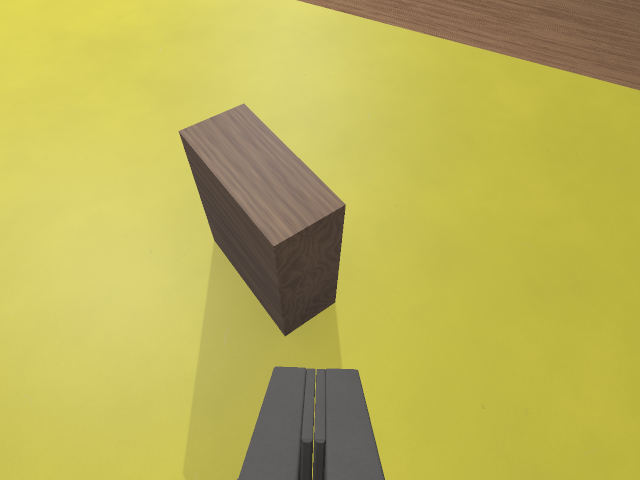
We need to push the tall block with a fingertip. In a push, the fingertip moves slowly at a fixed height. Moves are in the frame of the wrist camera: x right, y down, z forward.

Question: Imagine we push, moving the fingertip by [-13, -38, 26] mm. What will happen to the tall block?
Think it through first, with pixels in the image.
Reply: The push goes from [315, 397] to [276, 255].
In the image, it goes mostly up.
The center of mass is at [265, 226]. Projected to the push's height, it's at [261, 197].
The push's line passes through the center of mass.
Pushing up, through the center of mass, slides it with almost no turn.
Answer: It slides along with almost no turn.

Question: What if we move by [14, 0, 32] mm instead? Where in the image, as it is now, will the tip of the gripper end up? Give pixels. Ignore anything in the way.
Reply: [357, 362]
